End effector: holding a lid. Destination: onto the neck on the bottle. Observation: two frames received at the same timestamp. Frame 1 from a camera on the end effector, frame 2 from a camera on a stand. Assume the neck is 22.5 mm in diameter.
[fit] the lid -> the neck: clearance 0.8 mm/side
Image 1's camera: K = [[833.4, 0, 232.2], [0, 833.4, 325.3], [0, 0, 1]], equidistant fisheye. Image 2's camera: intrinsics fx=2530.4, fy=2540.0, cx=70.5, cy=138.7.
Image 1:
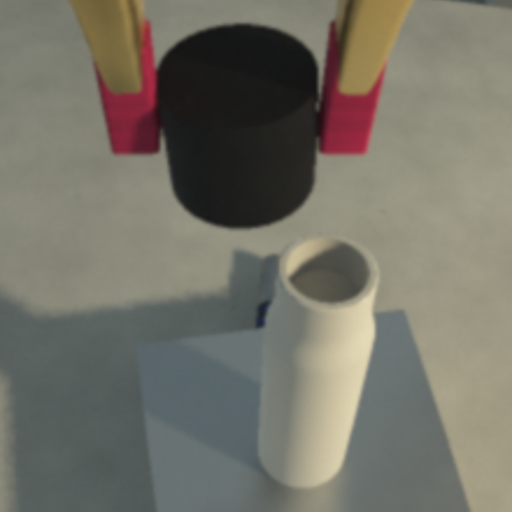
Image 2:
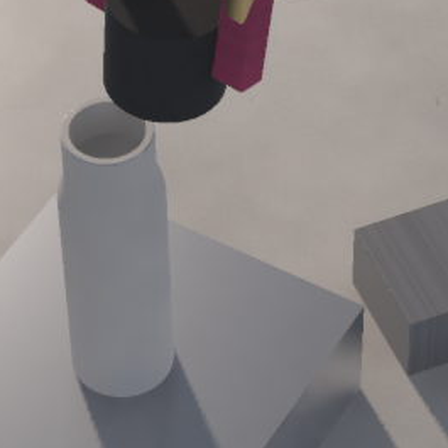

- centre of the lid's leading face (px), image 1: x=243, y=174
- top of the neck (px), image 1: x=328, y=269
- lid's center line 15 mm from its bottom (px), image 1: x=239, y=117
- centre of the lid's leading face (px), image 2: x=164, y=79
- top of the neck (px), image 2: x=107, y=129
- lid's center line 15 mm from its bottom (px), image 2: x=167, y=30
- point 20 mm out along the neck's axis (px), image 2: x=103, y=70
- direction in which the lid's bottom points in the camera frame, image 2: [-0.01, 0.69, 0.73]
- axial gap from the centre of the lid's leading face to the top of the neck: 29 mm
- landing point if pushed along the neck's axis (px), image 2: x=168, y=167
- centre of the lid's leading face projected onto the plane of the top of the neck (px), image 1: x=241, y=270
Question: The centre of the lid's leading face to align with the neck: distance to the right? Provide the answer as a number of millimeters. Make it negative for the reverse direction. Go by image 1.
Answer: 19
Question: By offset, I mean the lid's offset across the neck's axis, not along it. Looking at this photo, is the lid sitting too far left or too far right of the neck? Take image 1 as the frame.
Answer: It's sitting too far left.
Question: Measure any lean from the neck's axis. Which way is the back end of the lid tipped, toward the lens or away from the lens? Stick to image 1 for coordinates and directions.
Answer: Toward the lens
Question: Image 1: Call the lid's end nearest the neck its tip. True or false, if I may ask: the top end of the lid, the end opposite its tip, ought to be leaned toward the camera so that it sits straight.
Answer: False
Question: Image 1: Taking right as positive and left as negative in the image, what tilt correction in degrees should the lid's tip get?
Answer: -3°
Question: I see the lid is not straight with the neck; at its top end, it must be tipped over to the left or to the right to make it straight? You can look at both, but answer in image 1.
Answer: It must be tipped to the right.
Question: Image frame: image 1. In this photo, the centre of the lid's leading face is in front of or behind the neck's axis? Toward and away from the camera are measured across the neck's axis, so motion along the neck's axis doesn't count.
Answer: in front
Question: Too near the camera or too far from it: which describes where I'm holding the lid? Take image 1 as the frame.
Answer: Too near the camera.
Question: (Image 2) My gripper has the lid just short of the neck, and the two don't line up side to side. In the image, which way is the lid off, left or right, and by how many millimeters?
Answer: Right, 14 mm
